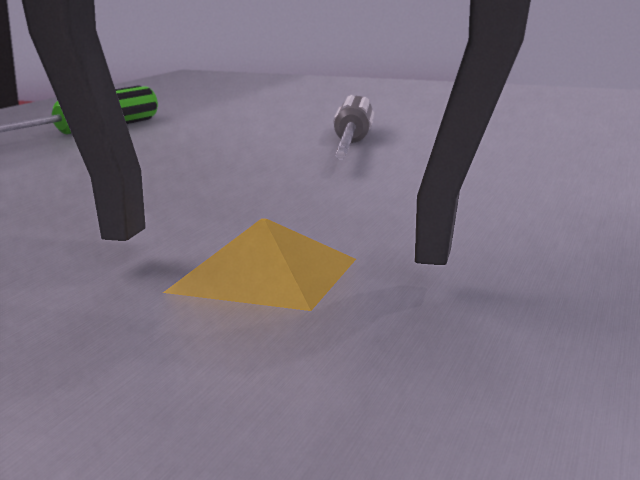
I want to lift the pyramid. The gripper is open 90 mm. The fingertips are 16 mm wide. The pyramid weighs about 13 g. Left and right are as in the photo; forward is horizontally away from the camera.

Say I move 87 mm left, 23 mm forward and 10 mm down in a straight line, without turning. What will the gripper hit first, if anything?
The pyramid
